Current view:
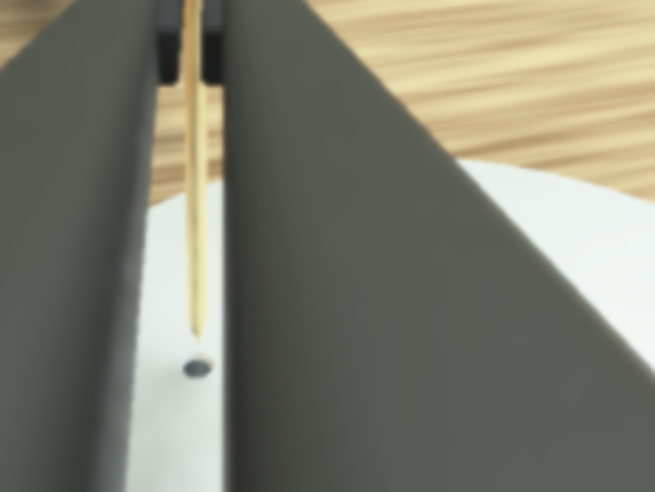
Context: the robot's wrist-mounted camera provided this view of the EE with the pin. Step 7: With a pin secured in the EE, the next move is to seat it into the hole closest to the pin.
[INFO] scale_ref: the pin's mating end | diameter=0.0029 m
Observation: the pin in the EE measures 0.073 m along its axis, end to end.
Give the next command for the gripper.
It's lined up and straight, so push it straight in.

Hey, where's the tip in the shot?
(197, 342)

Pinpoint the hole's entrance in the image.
(196, 365)

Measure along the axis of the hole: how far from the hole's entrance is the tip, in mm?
3.8 mm

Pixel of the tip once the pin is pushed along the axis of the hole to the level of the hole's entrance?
(197, 365)

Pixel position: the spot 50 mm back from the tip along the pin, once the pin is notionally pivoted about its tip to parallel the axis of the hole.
(195, 15)

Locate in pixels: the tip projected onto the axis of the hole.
(196, 342)
